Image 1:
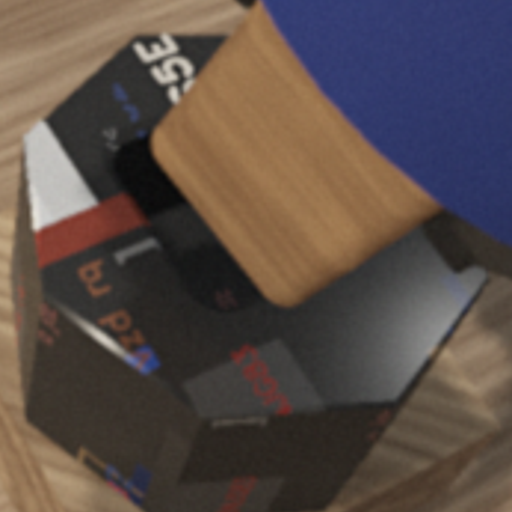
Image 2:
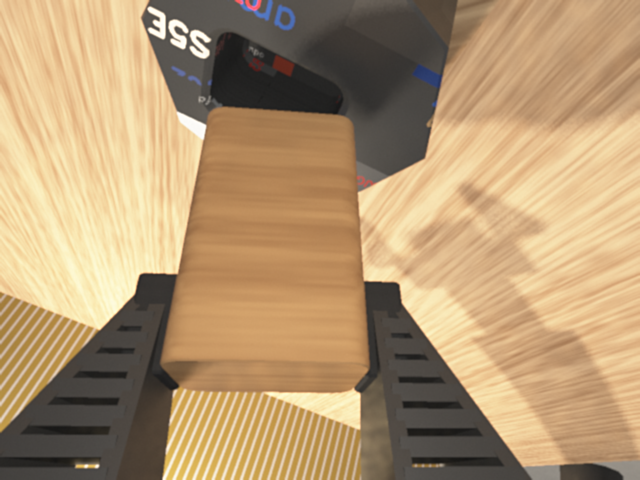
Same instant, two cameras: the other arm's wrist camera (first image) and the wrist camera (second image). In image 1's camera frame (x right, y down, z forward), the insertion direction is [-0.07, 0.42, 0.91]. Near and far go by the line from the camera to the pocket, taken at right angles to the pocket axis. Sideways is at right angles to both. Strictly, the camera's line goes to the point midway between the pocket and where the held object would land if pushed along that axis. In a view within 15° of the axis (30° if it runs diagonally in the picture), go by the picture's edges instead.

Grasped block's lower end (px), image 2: [281, 148]
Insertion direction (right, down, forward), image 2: [0.28, -0.78, 0.56]
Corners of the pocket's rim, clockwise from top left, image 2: [215, 28], [347, 94], [315, 160], [205, 108]
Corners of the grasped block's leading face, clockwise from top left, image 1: [139, 139], [253, 58], [390, 228], [282, 318]
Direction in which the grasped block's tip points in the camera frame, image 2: [-0.01, -0.86, 0.51]
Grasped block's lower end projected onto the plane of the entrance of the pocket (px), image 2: [298, 114]
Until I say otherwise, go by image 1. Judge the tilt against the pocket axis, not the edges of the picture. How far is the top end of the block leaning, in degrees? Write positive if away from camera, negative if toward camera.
-11°
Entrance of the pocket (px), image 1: [222, 197]
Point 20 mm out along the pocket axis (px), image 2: [244, 146]
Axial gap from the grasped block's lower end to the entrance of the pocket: 15 mm
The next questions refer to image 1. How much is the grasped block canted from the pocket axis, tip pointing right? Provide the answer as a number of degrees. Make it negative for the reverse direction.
-13
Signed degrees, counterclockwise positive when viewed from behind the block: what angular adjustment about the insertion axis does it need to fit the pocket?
-14
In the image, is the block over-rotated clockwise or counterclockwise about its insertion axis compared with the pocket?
counterclockwise
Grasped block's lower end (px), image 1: [268, 184]
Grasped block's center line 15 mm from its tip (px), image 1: [303, 151]
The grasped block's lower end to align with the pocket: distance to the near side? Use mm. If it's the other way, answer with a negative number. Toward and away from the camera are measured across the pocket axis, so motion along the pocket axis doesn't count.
-6
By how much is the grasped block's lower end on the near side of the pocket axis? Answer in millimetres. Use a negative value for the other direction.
6
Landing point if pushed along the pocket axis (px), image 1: [249, 234]
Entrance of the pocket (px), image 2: [271, 101]
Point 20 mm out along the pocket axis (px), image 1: [245, 128]
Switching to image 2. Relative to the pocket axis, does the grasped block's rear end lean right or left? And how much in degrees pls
17° right
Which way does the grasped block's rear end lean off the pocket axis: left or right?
Right
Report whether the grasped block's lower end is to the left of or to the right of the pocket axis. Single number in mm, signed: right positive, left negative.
9
